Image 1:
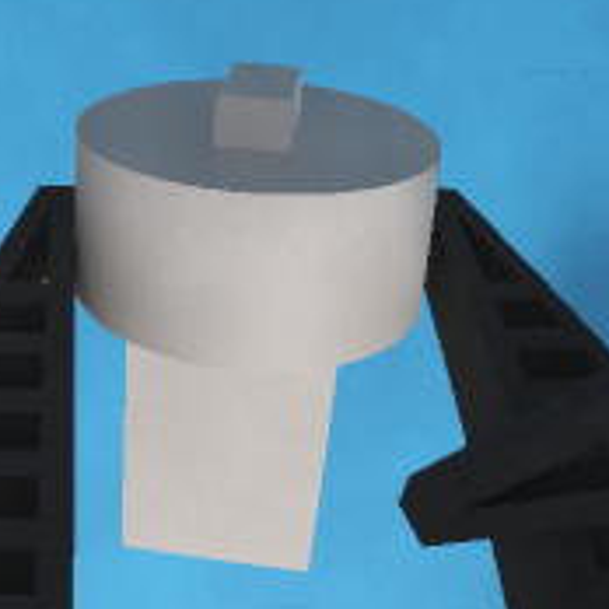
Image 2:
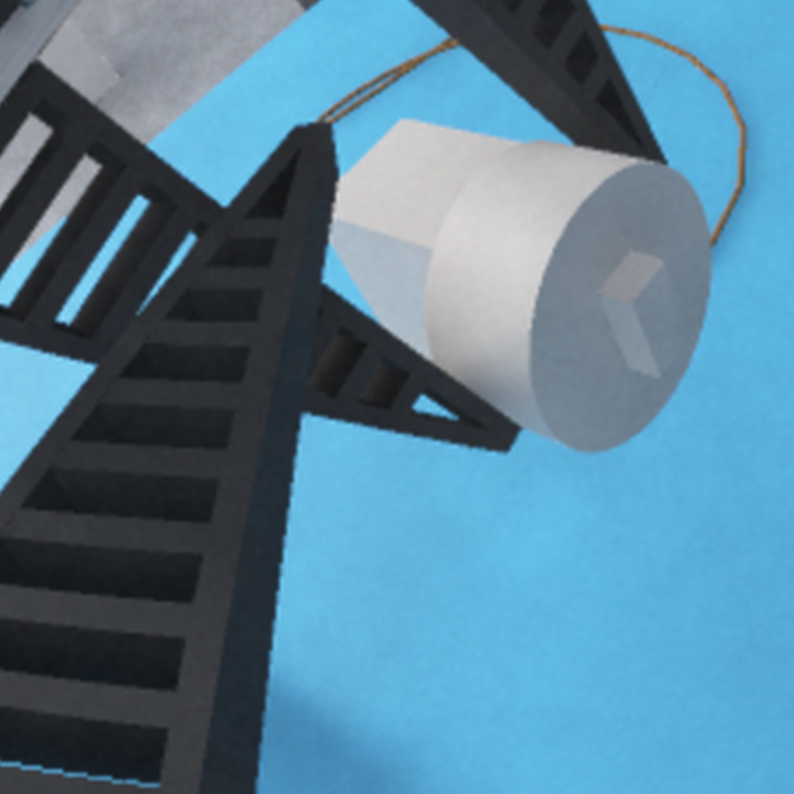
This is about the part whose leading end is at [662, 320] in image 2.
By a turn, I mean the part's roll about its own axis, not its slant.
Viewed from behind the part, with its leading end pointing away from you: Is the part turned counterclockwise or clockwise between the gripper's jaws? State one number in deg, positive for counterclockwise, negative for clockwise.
14

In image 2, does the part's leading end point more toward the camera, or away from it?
toward

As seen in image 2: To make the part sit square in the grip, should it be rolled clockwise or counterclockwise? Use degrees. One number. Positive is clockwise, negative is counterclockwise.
-14

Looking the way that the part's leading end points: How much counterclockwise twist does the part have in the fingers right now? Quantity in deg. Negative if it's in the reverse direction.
14
